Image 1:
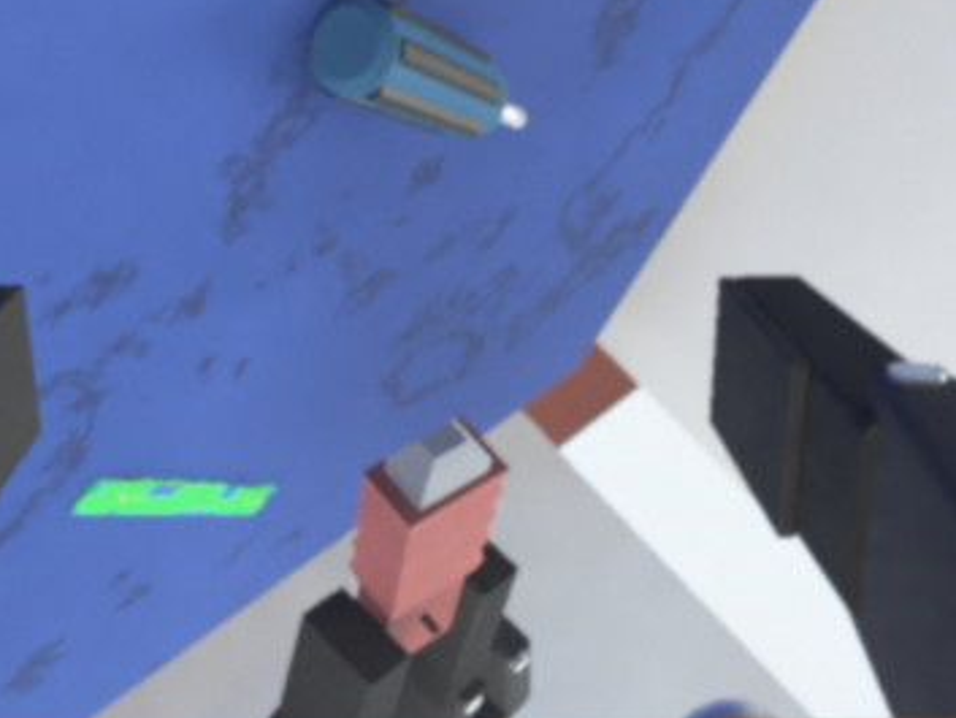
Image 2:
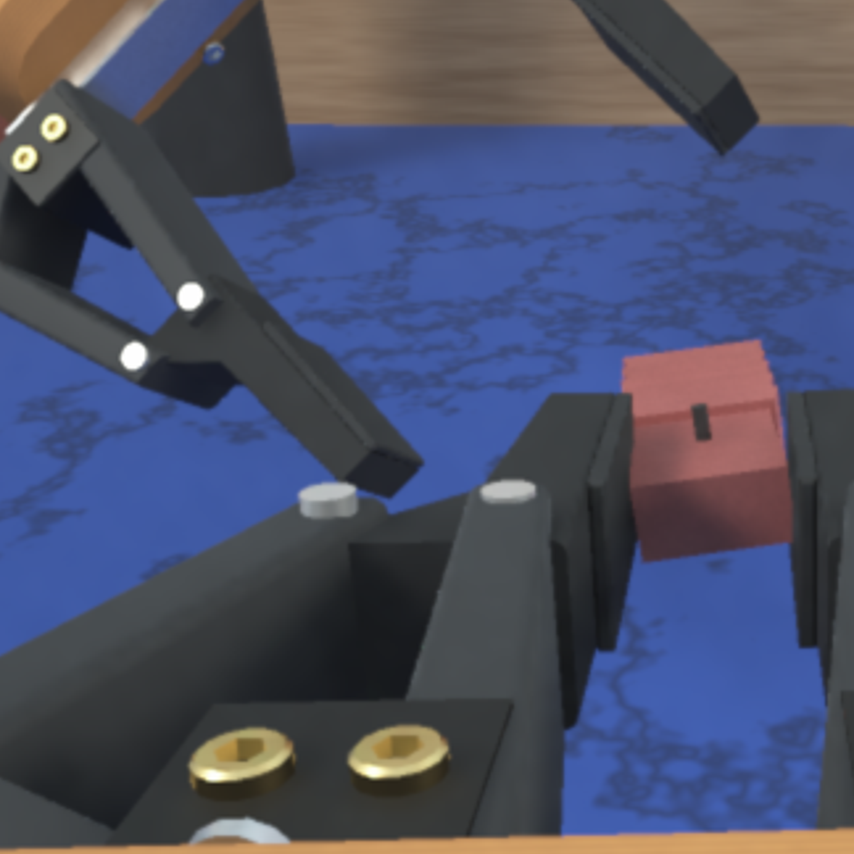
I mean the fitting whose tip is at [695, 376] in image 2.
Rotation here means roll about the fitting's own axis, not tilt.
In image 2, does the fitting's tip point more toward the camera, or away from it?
Away
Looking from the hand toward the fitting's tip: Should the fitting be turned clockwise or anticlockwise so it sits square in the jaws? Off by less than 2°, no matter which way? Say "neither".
Clockwise
